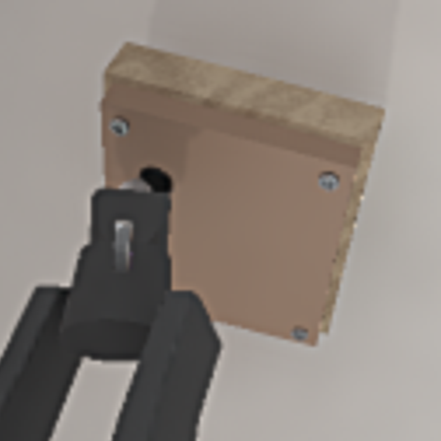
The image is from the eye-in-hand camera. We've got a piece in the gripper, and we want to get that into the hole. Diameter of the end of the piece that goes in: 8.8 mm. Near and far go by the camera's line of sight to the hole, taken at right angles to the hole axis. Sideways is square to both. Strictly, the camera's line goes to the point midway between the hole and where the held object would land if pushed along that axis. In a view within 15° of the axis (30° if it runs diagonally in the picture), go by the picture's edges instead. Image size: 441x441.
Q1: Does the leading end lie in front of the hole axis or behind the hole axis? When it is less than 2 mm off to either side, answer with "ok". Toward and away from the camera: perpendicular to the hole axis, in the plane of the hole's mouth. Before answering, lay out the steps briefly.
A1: Leading end at (135,195), hole at (156,181)
Gap along the axis ≈ 4.6 mm
Pushed straight in, it lands at (142,183)
Its miss has a component of 8.2 px away from the viewer
Scale that way ≈ 2.62 px/mm
Offset = 8.2 / 2.62 = 3.1 mm
So: Behind

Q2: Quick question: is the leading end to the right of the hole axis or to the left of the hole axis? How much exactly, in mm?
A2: 3.0 mm left

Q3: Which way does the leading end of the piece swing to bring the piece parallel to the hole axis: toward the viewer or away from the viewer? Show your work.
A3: If it were straight, the piece would be seen about 51° from end-on
It's seen about 20° from end-on
Its rear end leans 51 - 20 = 31° toward the viewer, so its leading end points away from the viewer
So: Toward

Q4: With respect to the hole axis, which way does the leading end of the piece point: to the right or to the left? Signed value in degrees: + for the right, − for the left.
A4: -7

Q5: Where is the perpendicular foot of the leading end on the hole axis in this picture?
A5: (149,194)

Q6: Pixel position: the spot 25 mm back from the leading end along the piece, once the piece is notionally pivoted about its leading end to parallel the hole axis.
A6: (97,271)
